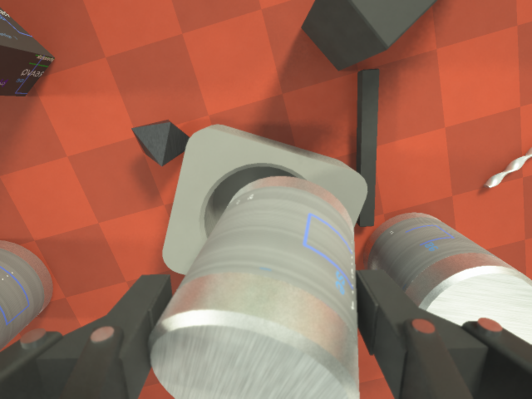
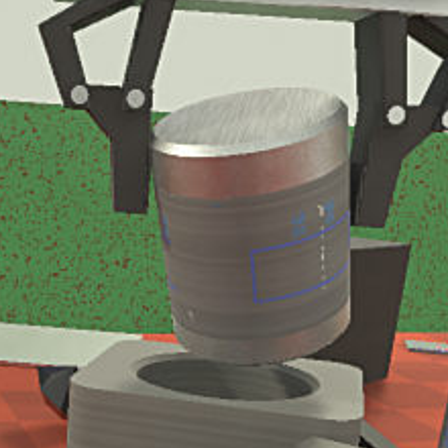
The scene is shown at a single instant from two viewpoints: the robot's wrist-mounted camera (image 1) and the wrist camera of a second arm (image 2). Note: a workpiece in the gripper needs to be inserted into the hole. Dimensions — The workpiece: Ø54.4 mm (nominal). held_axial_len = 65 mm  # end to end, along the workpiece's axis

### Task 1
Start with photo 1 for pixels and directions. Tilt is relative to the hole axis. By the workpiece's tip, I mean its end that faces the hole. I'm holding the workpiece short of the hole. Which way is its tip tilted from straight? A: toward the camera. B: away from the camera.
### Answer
A
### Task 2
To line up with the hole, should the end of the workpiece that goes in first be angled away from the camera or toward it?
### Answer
away
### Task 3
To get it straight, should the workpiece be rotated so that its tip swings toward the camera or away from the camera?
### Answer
Away from the camera
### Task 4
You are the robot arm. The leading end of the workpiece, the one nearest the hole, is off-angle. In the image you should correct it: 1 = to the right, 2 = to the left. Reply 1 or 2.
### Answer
2
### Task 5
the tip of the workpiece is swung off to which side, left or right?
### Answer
right
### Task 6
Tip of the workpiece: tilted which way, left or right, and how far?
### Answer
15° to the right
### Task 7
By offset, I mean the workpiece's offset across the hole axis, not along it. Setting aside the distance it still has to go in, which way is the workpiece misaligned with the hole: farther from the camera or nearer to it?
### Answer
Nearer
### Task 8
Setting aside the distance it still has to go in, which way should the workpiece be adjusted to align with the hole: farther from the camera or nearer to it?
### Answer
Farther
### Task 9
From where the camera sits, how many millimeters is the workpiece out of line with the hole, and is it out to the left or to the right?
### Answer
10.9 mm, to the right
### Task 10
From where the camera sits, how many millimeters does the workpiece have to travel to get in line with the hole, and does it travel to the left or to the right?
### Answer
10.9 mm, to the left
